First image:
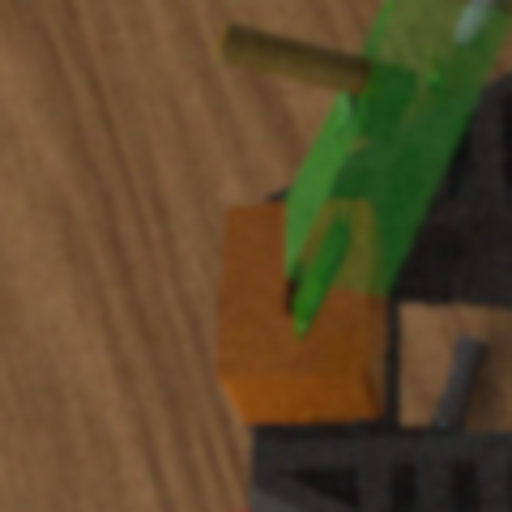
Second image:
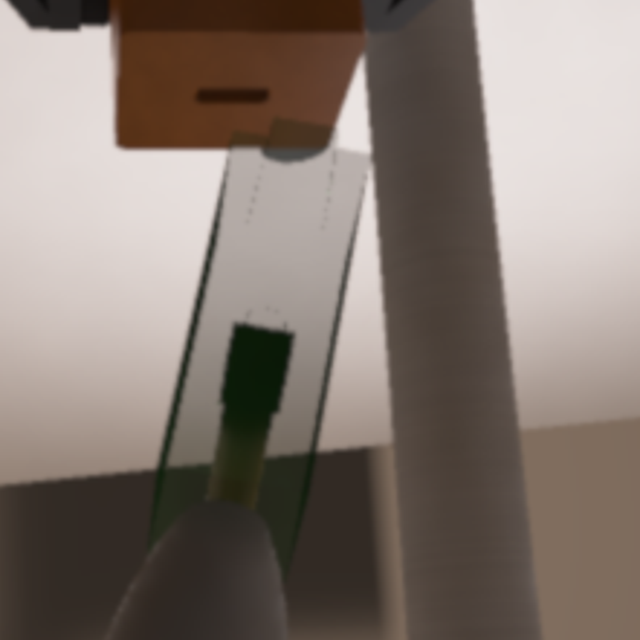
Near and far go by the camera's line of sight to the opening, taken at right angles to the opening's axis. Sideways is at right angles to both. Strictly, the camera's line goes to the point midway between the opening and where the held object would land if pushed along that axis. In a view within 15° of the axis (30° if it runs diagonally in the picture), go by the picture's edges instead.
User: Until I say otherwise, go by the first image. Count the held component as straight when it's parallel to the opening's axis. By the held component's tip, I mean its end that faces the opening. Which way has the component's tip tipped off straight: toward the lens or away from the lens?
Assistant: Toward the lens, by 5°.

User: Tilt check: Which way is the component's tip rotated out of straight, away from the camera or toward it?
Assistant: The tip is rotated 5° toward the camera.

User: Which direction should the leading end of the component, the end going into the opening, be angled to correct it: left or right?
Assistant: right

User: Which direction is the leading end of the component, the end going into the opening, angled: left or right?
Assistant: left

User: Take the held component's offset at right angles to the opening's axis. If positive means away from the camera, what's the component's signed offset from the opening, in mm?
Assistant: -4.9 mm

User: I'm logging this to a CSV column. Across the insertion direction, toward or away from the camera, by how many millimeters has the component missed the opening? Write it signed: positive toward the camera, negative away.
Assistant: 4.9

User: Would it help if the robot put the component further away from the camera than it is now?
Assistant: Yes
